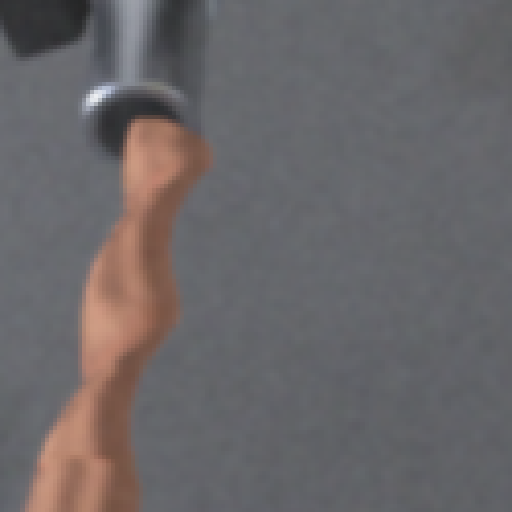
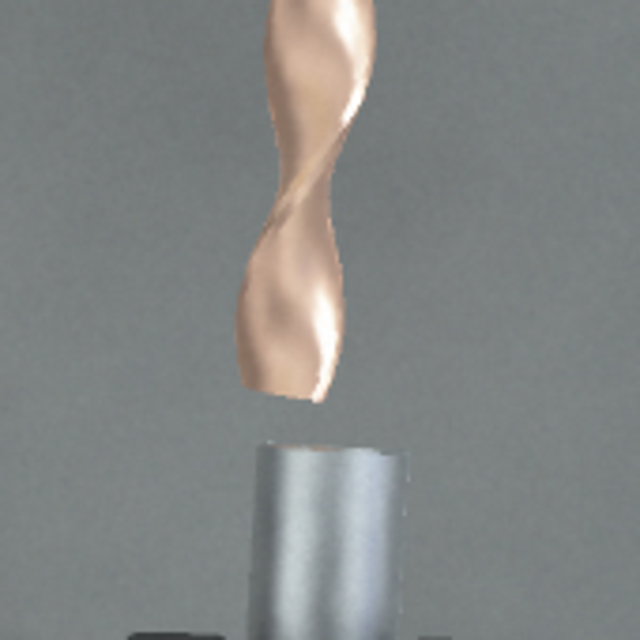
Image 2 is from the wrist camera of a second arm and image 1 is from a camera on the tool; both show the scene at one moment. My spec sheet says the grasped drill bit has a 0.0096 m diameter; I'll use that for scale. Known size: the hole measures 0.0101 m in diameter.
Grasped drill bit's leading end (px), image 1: (173, 140)
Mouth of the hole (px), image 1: (140, 130)
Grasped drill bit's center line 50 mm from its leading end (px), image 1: (86, 496)
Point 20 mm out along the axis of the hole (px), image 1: (126, 262)
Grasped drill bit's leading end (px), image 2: (282, 392)
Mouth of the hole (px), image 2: (333, 446)
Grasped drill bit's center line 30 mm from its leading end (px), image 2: (319, 44)
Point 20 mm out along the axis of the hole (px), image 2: (345, 221)
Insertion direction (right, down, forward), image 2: [-0.06, 1.00, 0.01]
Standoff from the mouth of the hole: 4.5 mm
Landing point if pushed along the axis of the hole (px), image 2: (279, 443)
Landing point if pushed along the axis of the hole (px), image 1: (175, 112)
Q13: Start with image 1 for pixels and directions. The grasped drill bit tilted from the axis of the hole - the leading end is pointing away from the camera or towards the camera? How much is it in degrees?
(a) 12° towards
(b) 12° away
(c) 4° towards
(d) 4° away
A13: d
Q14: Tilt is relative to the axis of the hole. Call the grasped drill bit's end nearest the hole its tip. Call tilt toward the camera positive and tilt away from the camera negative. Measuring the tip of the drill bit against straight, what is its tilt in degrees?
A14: -4°
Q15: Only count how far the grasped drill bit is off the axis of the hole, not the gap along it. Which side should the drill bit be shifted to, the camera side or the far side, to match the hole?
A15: The far side, 3.1 mm.
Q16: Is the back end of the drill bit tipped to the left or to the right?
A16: left
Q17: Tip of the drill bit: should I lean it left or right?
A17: Left.
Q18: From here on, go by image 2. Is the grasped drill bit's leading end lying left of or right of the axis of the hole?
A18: Left
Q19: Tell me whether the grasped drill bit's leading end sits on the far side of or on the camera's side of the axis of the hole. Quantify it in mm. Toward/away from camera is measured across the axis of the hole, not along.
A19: Camera's side, 1.0 mm
